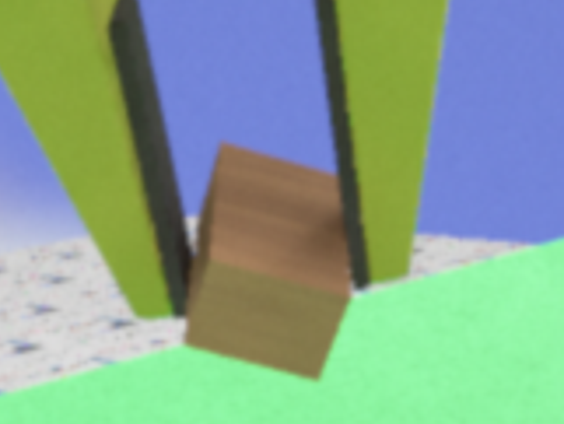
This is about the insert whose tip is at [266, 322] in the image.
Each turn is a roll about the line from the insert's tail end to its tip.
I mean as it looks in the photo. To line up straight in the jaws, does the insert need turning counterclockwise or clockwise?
Counterclockwise

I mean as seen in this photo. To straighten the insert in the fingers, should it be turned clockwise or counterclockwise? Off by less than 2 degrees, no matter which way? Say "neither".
Counterclockwise
